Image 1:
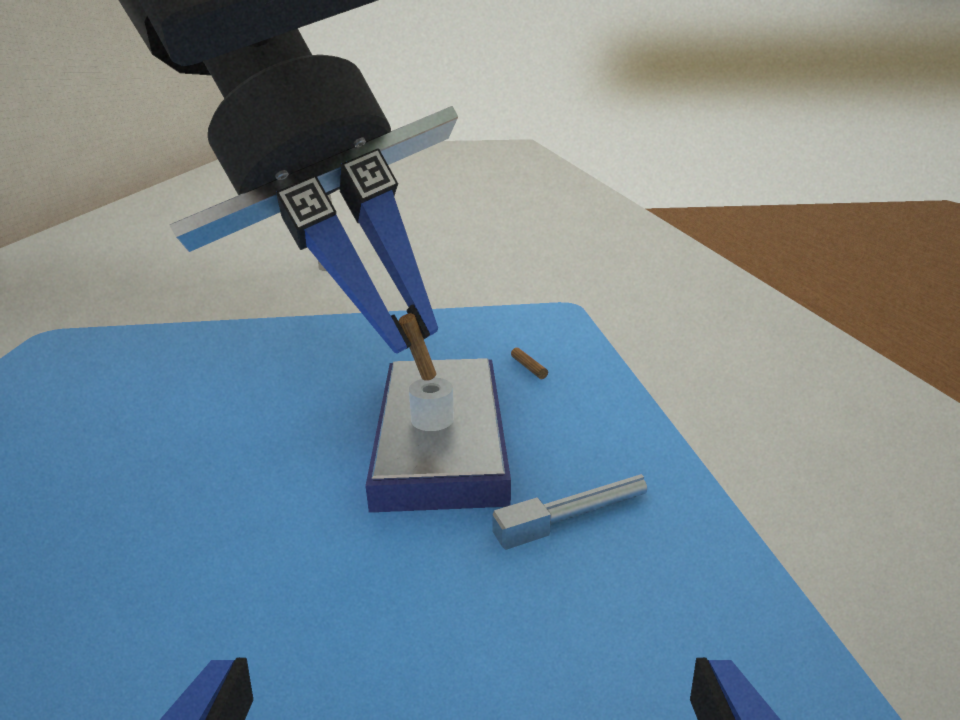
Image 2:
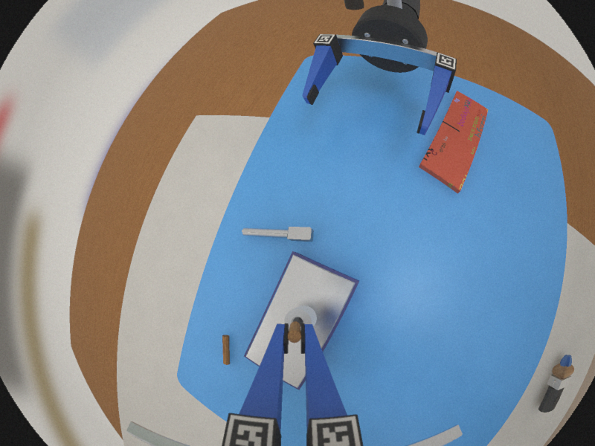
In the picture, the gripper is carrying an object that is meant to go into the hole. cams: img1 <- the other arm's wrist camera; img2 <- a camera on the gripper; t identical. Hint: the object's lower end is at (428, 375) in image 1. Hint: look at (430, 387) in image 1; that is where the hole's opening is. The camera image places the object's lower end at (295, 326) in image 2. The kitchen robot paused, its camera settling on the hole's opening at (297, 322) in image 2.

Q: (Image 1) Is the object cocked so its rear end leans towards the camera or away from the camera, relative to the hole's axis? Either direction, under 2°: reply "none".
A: towards
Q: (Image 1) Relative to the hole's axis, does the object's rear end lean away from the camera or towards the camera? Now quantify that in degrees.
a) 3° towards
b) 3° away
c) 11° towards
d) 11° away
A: c
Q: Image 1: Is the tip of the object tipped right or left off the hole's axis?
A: right
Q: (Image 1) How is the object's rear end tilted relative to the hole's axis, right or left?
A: left
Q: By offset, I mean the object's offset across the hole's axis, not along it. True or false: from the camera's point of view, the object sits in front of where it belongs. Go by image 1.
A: False
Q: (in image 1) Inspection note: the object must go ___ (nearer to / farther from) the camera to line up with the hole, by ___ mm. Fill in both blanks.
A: Nearer to, 1.5 mm
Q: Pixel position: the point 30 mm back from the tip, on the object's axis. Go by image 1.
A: (408, 322)
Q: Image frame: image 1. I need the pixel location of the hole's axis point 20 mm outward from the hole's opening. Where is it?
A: (428, 348)
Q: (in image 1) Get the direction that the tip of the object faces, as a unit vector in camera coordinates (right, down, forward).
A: [0.23, 0.76, 0.61]
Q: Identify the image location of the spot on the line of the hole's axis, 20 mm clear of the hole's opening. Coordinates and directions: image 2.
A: (287, 329)
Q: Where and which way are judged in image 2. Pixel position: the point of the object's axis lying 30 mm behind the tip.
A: (294, 335)
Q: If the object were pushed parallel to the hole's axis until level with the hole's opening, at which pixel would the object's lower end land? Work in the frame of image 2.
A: (297, 324)
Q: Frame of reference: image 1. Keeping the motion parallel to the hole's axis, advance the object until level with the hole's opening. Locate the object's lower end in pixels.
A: (429, 386)
